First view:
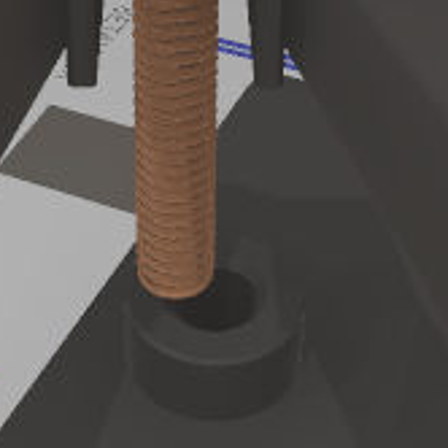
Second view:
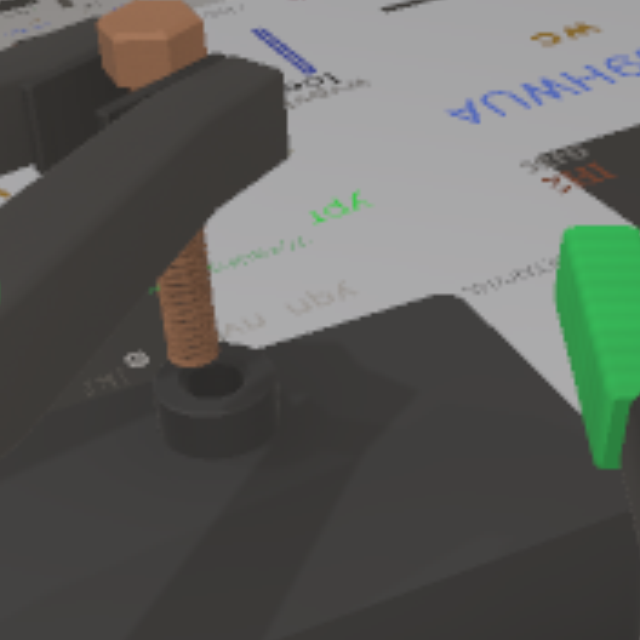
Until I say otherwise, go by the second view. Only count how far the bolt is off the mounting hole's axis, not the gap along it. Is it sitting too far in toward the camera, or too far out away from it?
Too far out away from it
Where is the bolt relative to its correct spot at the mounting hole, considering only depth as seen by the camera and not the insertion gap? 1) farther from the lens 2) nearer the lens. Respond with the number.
1
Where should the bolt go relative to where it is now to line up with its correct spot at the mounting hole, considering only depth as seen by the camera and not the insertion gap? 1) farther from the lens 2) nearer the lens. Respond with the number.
2
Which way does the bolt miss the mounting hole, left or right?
left
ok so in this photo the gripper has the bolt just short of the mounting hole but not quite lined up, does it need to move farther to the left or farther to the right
farther to the right
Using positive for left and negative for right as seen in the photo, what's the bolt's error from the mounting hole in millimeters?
+2.5 mm
